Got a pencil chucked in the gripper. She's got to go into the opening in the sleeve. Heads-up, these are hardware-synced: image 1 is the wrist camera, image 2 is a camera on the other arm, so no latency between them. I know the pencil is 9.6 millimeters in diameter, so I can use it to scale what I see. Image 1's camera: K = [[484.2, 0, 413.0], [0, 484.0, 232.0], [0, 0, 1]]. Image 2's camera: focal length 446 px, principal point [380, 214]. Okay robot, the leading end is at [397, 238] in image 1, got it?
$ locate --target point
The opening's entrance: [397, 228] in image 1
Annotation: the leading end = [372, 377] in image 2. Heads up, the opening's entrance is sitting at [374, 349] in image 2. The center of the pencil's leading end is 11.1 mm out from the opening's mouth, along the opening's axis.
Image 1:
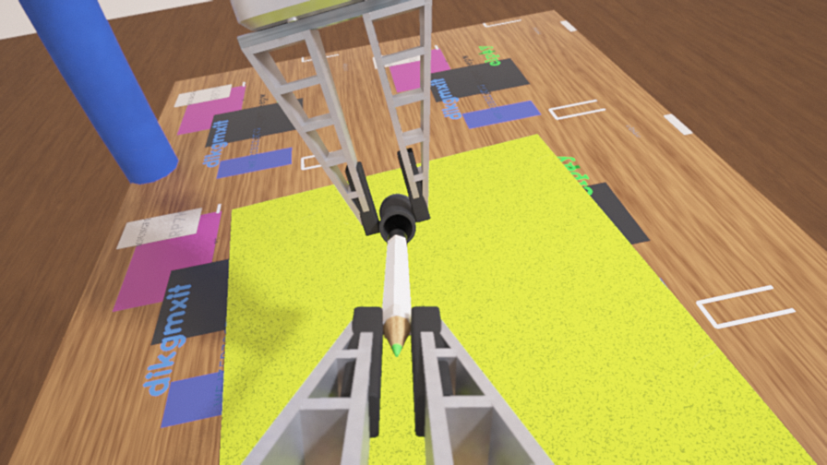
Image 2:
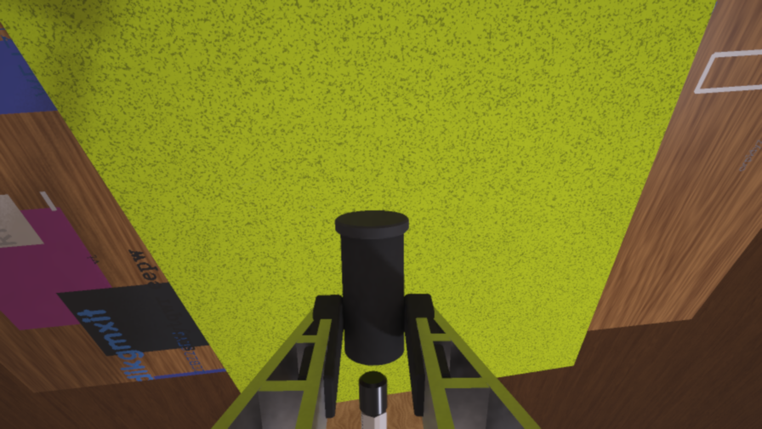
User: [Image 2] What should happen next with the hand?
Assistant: It's lined up and straight, so guide it straight in.
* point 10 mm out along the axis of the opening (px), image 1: [397, 233]
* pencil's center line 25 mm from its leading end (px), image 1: [397, 252]
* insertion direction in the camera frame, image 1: [-0.03, -0.25, 0.97]
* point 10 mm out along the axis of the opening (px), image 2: [375, 377]
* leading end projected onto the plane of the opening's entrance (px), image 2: [372, 346]
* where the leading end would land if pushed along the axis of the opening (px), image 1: [397, 232]

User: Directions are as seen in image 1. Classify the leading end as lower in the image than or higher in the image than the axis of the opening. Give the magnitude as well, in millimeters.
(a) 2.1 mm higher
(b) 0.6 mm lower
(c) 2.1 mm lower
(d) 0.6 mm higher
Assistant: c

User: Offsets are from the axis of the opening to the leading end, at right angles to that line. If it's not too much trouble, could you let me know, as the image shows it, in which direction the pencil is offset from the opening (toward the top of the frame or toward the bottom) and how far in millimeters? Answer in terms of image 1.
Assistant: Toward the bottom of the frame, 2.1 mm
